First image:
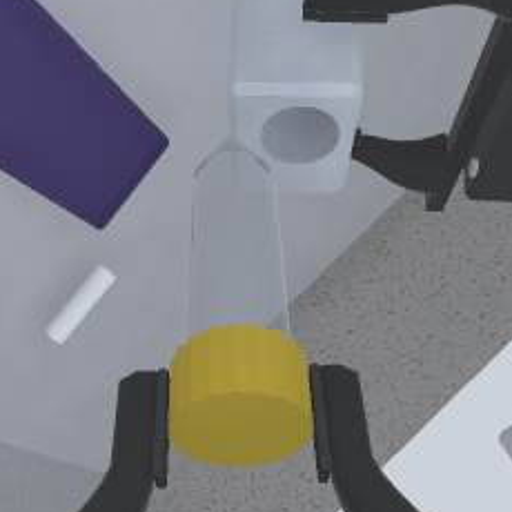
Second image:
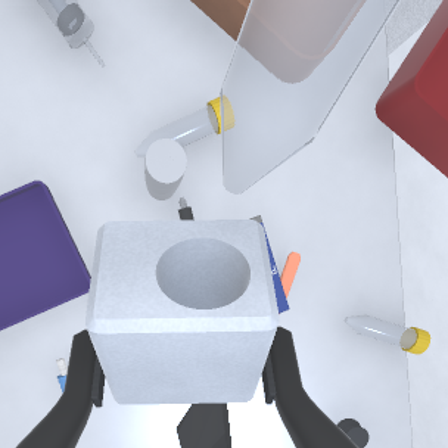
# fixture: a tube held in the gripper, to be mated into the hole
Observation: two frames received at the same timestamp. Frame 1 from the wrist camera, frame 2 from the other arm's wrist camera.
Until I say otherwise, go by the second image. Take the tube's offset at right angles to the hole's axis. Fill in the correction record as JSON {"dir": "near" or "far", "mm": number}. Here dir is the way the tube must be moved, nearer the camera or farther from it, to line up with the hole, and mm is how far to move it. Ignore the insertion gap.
{"dir": "near", "mm": 17.5}
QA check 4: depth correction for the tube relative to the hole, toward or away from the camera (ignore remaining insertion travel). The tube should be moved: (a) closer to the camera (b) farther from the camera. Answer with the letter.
a
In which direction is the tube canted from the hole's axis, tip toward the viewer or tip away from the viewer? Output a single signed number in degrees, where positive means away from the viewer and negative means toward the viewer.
2
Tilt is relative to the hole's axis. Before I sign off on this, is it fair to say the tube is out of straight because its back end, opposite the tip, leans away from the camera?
No
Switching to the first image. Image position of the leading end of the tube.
(231, 143)
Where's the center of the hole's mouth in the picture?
(299, 136)
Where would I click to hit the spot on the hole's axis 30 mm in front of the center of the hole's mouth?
(299, 239)
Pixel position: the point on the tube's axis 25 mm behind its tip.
(233, 211)
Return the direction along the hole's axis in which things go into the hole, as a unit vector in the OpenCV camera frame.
[0.03, -0.95, 0.30]
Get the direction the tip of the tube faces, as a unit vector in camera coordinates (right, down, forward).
[-0.03, -0.83, 0.56]
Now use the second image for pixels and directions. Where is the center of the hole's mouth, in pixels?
(203, 271)
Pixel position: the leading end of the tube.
(233, 186)
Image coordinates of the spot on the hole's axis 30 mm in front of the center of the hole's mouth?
(210, 131)
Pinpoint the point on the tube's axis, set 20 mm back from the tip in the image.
(277, 94)
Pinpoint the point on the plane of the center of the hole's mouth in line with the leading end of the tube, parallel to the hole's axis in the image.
(230, 217)
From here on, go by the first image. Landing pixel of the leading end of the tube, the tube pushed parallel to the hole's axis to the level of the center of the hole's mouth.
(232, 115)
